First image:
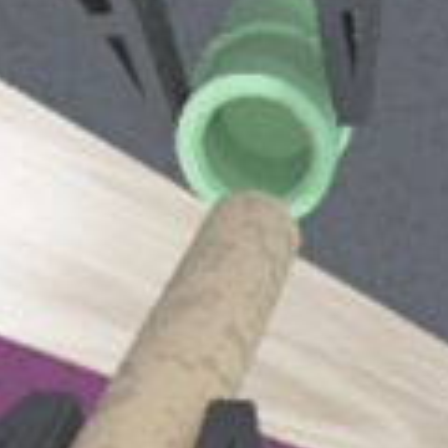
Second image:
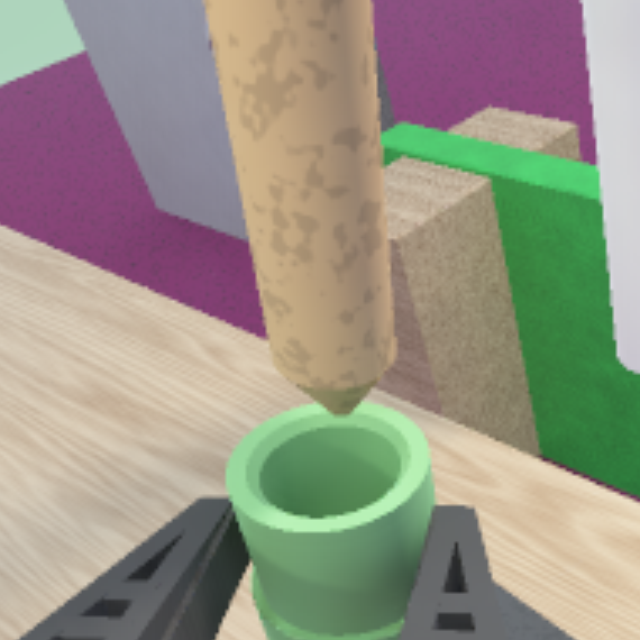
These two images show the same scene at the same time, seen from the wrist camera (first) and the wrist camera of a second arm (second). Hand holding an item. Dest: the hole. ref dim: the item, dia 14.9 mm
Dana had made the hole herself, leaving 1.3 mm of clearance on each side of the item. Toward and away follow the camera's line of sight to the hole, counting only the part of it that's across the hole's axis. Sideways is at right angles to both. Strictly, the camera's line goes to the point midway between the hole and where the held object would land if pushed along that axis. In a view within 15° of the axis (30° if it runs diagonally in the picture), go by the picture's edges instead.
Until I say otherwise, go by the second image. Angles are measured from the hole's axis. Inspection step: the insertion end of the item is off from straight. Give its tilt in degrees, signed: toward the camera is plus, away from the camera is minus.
-2.3°
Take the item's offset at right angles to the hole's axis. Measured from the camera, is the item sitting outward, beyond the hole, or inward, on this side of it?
Outward
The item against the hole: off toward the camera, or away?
away
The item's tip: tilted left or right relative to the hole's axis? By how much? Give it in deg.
left, 3.6°
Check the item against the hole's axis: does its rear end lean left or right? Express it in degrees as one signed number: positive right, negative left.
3.6
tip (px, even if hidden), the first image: (266, 208)
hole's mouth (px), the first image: (255, 153)
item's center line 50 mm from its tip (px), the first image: (178, 384)
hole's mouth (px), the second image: (328, 461)
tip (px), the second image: (341, 409)
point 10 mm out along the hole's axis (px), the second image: (313, 396)
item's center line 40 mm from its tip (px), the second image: (300, 87)
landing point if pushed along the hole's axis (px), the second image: (343, 417)
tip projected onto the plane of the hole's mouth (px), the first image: (267, 204)
